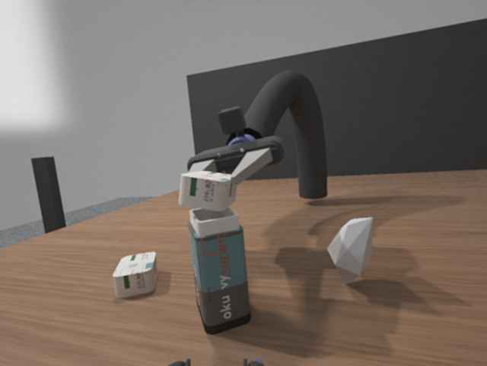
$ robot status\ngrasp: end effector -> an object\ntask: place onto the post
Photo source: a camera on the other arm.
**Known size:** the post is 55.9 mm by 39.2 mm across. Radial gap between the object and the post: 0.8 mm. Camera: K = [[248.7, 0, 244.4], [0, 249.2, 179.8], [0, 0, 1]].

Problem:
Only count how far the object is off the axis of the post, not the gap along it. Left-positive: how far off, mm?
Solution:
2 mm

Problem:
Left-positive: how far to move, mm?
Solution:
-2 mm

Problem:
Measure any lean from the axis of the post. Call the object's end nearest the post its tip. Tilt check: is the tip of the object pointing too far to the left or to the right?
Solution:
left

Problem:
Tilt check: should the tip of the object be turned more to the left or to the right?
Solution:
right
